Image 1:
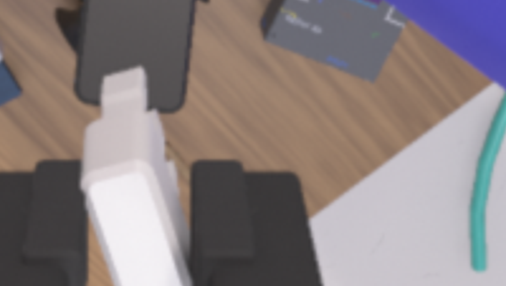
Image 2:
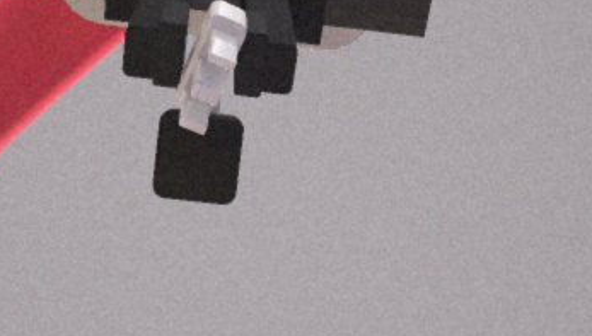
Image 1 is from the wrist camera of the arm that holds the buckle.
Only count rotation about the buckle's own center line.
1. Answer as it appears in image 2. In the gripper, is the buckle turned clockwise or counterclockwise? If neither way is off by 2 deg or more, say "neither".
clockwise
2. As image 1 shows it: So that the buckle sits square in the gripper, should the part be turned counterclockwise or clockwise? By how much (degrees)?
clockwise, 17 deg
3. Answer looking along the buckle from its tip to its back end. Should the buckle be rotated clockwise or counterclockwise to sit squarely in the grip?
counterclockwise
